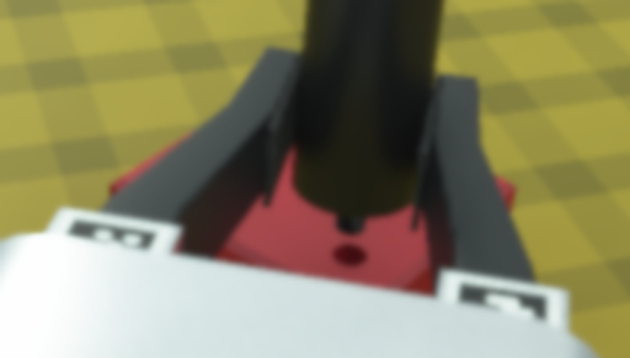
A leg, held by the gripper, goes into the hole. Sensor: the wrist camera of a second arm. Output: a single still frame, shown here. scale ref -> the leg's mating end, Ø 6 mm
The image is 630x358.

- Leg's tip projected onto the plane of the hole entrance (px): [346, 265]
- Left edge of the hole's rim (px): [331, 253]
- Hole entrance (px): [349, 255]
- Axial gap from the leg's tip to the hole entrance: 0.89 cm

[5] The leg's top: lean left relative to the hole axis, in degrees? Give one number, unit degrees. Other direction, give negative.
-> 0
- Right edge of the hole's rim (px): [367, 256]
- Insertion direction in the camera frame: [-0.08, 0.84, 0.53]
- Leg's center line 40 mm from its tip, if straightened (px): [369, 41]

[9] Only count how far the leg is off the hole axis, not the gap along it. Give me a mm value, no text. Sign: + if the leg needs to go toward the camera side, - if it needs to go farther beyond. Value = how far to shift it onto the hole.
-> -3.1
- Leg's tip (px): [350, 227]

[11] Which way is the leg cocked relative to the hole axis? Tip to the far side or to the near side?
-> Near side

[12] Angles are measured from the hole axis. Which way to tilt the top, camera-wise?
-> Toward the camera.
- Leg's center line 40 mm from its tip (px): [371, 34]
